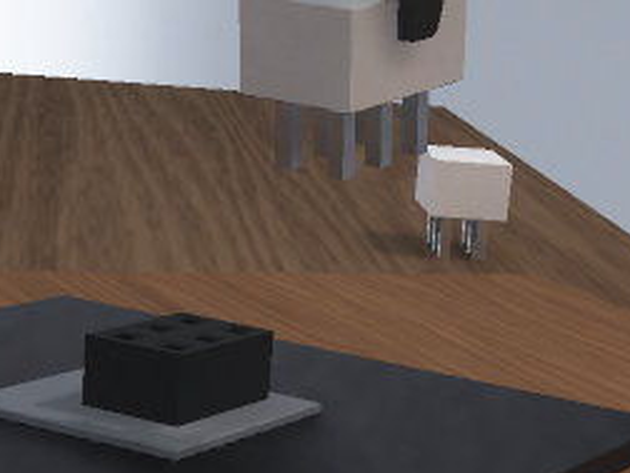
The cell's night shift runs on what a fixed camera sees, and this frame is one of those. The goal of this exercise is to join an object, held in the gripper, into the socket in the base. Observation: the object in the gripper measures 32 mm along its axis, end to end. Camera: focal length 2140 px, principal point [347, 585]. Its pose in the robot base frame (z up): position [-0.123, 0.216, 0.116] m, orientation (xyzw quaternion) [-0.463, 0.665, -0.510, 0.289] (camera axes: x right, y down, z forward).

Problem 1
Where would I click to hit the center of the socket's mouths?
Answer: [181, 332]
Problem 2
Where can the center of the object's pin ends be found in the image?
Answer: [352, 159]
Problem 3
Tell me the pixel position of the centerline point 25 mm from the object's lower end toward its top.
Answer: [354, 26]
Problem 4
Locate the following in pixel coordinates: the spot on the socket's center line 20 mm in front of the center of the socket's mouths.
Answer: [187, 235]
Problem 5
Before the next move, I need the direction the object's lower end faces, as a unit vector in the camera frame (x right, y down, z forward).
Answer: [-0.02, 0.90, 0.43]
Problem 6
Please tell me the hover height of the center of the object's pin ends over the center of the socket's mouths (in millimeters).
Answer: 41 mm
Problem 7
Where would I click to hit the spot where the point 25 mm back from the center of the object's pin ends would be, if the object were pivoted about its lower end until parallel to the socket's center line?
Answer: [364, 24]
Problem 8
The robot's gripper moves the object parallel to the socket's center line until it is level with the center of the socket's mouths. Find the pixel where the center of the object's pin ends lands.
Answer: [333, 372]
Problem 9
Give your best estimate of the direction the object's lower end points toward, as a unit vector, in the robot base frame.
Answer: [0.08, -0.11, -0.99]
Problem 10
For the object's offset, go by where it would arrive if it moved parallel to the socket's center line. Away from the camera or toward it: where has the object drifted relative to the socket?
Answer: Toward it
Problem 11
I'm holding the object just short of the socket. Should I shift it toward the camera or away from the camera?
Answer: I should shift it away from the camera.
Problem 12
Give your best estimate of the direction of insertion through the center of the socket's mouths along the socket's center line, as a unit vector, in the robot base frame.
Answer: [0.00, 0.00, -1.00]
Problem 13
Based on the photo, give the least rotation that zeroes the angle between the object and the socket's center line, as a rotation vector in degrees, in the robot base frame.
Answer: [7, 5, 0]
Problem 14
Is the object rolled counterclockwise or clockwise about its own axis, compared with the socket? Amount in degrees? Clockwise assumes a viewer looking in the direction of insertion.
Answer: clockwise, 6°
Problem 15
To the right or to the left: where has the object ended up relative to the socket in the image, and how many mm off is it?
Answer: To the right, 31 mm
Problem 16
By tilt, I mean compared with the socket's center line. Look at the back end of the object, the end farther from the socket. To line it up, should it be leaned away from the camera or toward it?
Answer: Away
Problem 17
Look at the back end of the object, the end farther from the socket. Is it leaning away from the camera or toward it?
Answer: Toward it
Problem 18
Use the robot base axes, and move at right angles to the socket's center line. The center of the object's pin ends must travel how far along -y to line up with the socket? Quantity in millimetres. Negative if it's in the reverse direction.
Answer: -19
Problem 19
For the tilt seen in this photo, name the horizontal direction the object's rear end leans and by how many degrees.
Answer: Left, 4°
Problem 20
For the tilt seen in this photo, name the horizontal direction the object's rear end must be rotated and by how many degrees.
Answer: Right, 4°
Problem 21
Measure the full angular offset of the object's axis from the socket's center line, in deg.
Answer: 8°
